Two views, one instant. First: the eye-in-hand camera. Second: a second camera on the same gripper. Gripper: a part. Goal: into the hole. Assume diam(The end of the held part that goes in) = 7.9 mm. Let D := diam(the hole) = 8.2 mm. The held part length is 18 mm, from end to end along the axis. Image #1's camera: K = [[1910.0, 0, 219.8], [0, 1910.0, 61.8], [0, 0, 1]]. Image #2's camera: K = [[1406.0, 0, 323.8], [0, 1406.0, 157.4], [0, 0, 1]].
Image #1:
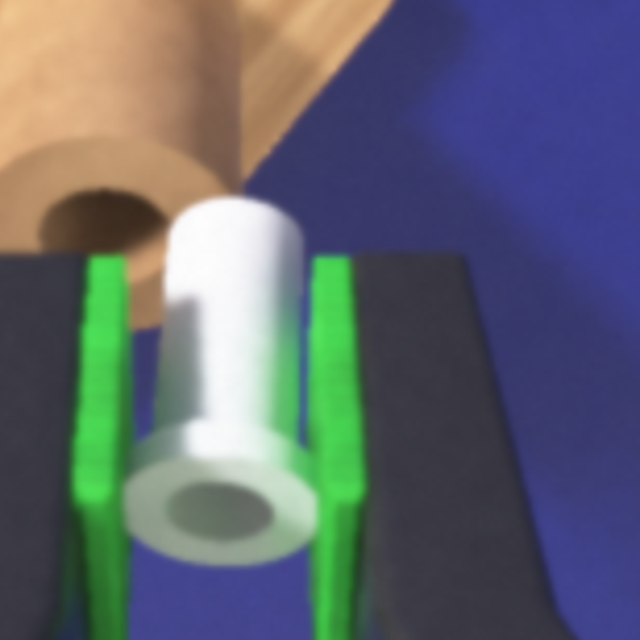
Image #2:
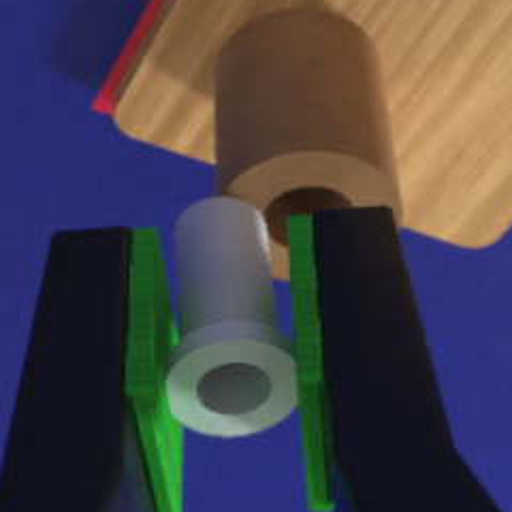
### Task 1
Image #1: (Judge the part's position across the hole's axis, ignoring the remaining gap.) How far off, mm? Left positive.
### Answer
-7.8 mm

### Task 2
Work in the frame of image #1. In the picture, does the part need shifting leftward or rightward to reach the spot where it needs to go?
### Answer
It needs shifting leftward.

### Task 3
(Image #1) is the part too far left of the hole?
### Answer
no

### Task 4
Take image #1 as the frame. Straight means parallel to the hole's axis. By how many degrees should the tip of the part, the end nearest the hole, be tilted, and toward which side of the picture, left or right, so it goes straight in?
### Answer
3° to the left

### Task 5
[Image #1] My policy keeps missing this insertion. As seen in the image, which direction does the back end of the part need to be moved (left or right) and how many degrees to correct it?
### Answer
Right, 3 degrees

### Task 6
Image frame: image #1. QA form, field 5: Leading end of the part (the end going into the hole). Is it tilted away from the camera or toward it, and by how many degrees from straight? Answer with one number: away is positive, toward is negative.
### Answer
-6°

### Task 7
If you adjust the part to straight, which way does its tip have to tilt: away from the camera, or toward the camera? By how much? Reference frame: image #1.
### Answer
Away from the camera, 6 degrees
